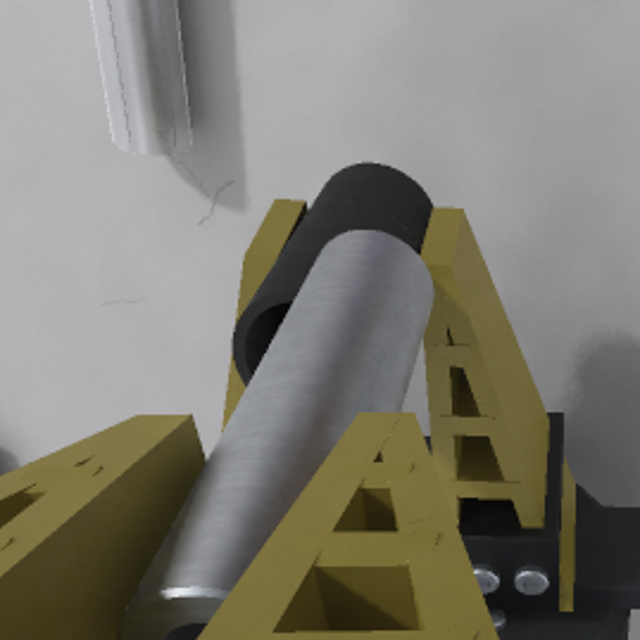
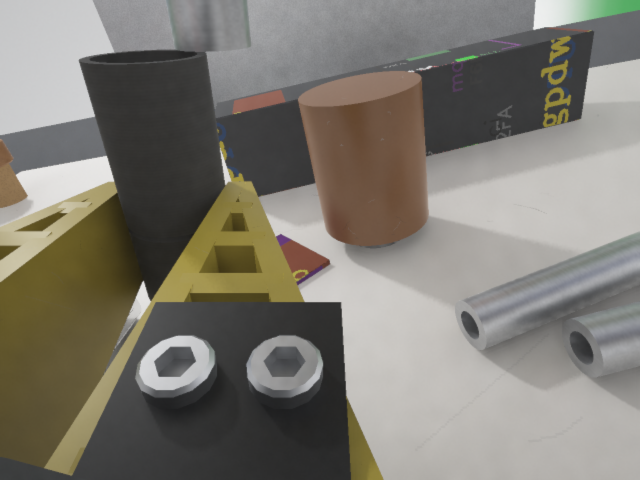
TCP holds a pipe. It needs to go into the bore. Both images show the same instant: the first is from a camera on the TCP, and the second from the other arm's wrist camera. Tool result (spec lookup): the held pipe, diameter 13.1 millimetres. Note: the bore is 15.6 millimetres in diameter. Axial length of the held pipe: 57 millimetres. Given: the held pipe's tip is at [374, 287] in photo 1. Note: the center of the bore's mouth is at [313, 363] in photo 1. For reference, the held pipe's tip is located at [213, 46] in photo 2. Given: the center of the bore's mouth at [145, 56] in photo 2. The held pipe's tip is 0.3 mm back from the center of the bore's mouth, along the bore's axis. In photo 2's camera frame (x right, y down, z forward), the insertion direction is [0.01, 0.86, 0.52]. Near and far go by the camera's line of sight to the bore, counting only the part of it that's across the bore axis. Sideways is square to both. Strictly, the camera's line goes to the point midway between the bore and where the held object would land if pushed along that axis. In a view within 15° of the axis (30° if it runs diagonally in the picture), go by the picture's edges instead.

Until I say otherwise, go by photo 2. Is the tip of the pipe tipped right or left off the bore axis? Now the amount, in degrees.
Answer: 0°
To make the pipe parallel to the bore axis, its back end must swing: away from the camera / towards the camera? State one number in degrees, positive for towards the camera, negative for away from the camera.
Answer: -1
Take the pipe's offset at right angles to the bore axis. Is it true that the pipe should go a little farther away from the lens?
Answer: No
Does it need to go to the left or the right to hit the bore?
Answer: left
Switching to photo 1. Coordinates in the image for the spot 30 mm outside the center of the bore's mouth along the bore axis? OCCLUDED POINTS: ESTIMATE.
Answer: [240, 517]
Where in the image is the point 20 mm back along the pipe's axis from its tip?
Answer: [336, 378]
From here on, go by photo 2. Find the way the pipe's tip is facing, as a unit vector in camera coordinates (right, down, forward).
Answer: [0.01, 0.85, 0.53]
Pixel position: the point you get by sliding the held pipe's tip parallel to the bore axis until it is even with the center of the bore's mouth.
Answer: [214, 48]
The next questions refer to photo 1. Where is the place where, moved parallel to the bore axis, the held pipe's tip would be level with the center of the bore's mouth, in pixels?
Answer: [375, 286]
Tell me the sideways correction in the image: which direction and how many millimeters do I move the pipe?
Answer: Left, 2.6 mm
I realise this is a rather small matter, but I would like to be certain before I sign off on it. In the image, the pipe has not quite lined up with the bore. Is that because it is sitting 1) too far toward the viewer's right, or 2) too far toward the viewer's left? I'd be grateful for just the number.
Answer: 1
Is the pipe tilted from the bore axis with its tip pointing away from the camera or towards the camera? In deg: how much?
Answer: towards, 1°
